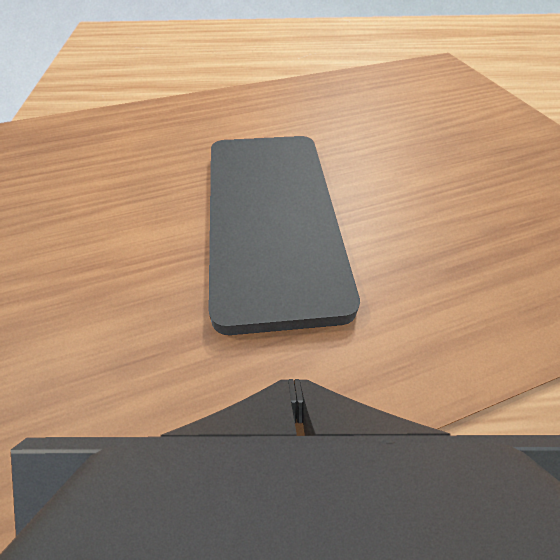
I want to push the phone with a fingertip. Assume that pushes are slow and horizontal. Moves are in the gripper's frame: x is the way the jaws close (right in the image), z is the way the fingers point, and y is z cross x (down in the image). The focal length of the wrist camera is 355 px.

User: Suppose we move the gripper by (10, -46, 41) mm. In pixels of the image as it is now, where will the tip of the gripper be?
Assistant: (310, 263)

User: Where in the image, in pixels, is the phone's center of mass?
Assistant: (272, 215)

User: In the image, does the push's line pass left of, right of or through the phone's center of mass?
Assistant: Right of it

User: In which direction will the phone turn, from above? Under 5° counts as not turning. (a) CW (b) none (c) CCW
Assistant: c

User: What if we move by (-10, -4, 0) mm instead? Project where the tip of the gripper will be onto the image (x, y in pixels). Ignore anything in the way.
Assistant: (266, 377)
